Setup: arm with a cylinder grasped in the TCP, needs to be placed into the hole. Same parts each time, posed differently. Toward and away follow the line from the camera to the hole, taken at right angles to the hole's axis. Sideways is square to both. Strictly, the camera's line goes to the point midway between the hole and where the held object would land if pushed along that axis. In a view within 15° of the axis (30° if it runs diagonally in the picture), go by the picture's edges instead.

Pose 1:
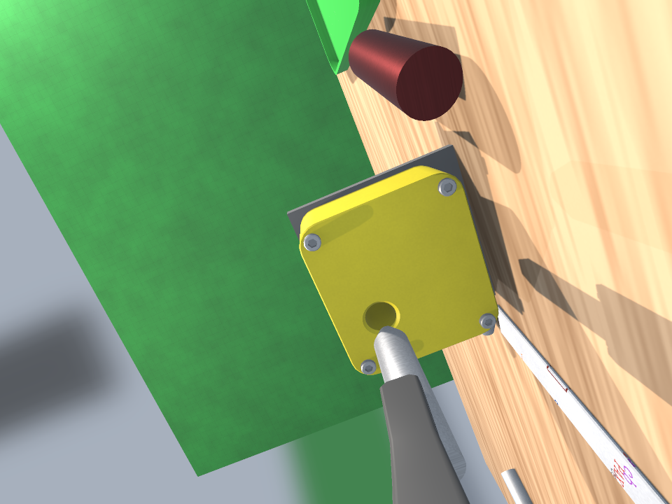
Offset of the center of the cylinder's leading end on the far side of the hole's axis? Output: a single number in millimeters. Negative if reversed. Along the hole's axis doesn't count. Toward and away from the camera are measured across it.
0
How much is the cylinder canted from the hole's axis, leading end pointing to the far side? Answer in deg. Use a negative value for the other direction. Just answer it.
0
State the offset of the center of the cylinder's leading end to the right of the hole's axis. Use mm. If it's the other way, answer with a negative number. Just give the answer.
0
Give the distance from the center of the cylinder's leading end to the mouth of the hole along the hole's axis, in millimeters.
10

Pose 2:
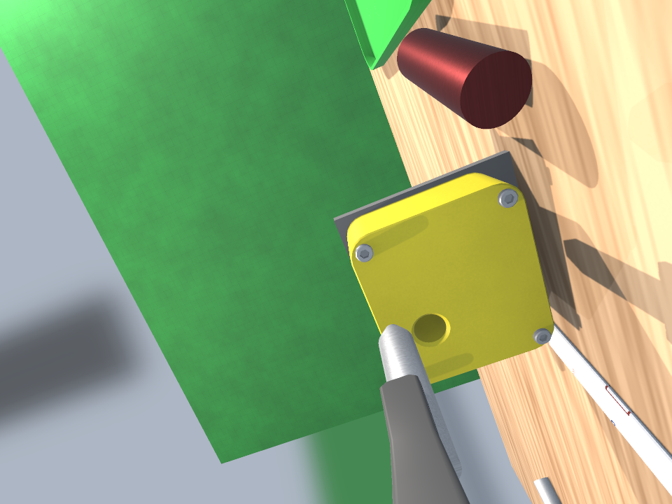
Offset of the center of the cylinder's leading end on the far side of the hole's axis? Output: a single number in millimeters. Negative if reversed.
-8
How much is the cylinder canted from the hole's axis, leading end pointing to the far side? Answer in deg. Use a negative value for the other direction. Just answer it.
0
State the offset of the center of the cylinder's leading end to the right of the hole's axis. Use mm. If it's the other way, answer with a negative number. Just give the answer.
-13
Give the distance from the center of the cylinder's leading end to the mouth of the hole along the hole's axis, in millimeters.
5

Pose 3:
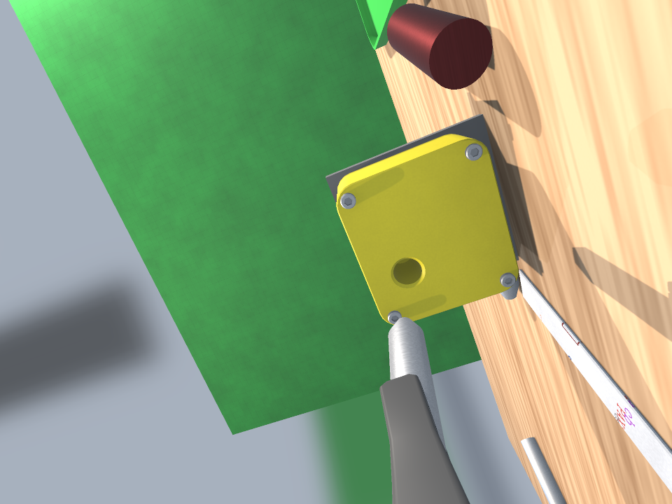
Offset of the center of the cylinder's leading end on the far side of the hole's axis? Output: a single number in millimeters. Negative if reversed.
3
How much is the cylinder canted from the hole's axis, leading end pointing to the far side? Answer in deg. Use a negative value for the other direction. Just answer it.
-1
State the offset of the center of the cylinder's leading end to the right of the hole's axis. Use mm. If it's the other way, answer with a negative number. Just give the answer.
-7
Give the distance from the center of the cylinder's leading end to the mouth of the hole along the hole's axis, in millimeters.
30

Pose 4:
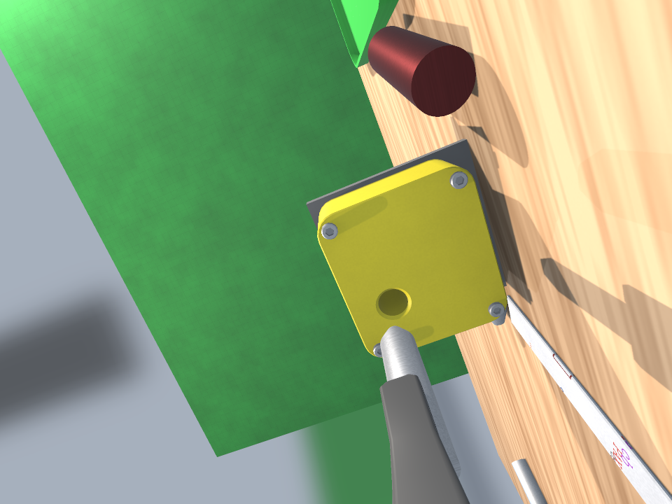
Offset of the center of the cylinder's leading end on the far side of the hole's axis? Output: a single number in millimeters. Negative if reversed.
0
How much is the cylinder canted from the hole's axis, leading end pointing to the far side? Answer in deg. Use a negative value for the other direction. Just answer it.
1
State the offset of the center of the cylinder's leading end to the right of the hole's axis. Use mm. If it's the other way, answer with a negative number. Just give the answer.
-3
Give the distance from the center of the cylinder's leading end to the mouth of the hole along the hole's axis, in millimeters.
19

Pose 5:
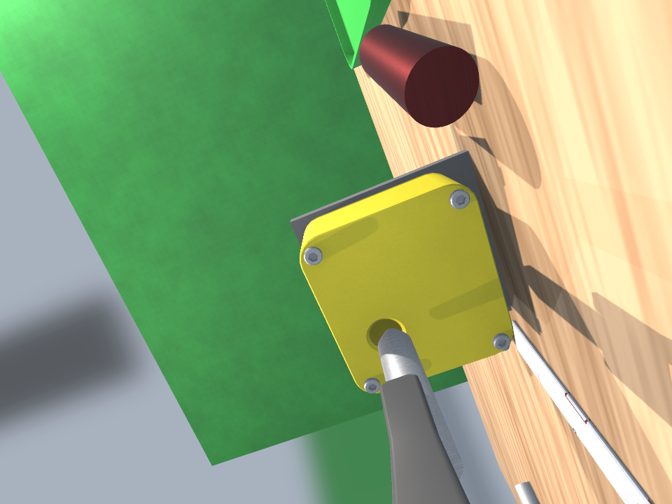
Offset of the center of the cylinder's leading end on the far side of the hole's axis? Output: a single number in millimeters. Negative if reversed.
-1
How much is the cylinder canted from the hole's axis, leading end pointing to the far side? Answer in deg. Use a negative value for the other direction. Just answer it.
2
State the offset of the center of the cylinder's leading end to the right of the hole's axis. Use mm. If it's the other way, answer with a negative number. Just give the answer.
2
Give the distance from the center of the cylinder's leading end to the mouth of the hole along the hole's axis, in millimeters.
1

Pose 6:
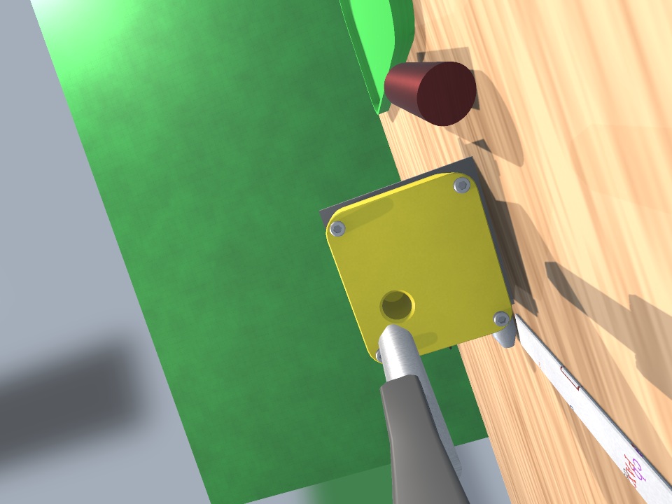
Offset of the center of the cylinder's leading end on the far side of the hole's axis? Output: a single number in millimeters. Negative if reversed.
0
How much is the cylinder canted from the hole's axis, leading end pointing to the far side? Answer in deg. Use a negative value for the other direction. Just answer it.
-9
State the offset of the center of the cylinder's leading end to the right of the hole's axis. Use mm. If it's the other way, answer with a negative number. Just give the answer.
-4
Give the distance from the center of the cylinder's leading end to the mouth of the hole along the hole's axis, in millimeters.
21

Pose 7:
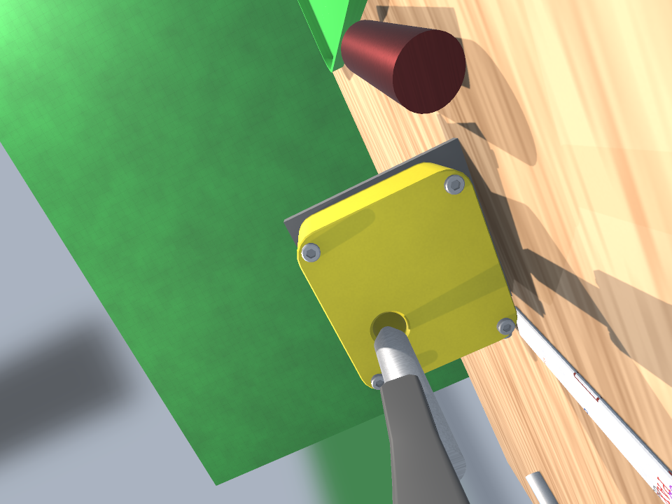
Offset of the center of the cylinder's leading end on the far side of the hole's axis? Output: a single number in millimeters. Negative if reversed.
1
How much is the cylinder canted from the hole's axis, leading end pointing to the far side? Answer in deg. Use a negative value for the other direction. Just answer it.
0
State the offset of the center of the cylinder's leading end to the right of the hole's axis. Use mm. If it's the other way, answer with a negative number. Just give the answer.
-1
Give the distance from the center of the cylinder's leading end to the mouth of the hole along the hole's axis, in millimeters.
0

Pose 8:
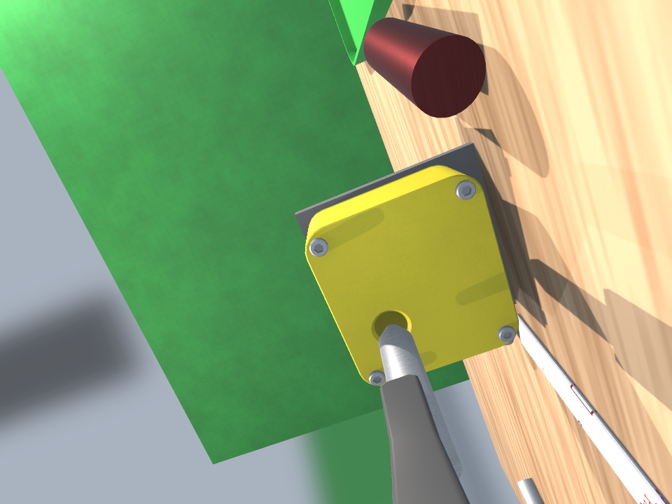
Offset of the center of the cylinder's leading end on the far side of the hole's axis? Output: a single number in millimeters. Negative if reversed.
0
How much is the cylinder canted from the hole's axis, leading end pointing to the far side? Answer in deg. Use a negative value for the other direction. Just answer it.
0
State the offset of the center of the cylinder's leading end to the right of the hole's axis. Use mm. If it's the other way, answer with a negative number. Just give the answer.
0
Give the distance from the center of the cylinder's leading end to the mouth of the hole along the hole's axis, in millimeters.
2
